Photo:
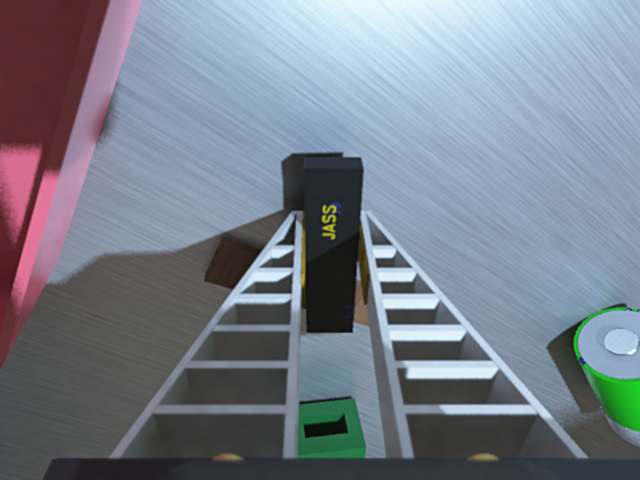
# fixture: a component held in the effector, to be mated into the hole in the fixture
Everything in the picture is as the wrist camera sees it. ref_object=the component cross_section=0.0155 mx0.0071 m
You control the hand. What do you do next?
Turn the component 7° counterclockwise, as seen from its rear end. Then push it straight in.
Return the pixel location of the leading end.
[329, 325]
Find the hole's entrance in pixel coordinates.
[325, 425]
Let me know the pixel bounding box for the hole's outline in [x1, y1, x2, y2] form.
[302, 413, 348, 438]
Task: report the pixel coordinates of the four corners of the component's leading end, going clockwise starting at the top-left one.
[306, 318], [351, 318], [352, 333], [306, 333]
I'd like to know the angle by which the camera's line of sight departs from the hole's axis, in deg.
33°
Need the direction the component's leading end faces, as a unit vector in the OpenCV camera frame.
[0.00, 0.82, 0.57]
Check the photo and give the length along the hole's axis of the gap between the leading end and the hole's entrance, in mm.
57 mm
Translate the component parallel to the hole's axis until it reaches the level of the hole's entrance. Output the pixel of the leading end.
[326, 424]
